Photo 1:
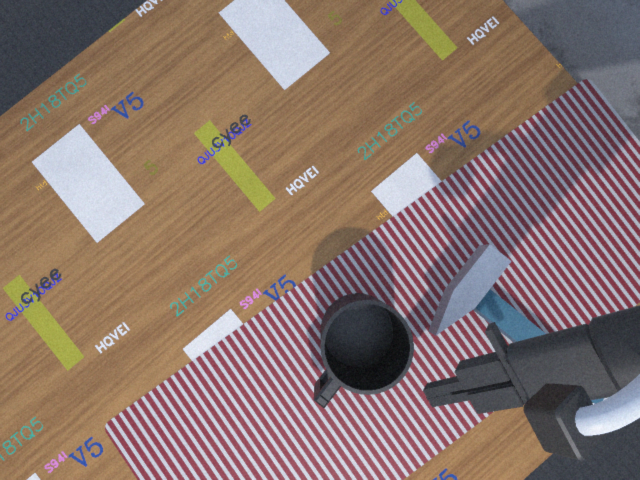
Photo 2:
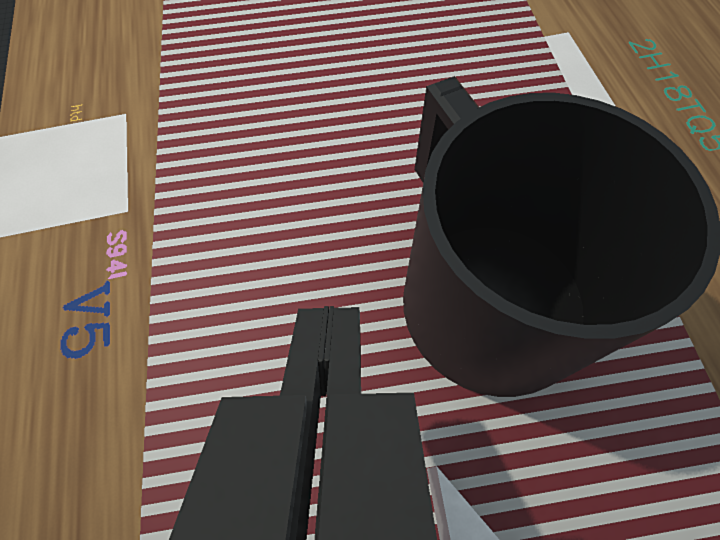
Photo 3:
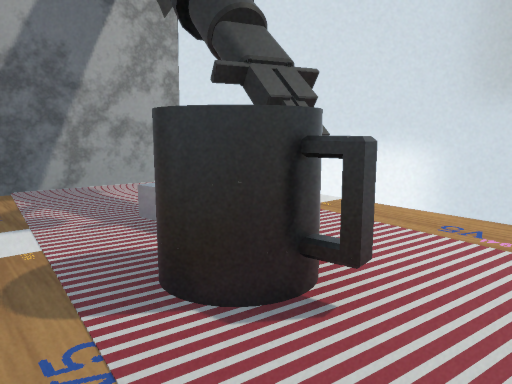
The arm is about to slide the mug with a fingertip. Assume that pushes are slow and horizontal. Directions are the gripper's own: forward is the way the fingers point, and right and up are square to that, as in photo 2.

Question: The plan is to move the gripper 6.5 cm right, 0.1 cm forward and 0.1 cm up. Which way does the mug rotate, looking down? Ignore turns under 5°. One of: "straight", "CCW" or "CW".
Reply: CCW

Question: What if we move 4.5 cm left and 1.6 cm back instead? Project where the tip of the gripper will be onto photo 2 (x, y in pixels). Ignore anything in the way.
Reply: [153, 362]

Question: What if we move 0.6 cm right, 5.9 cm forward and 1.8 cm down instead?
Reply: [353, 278]
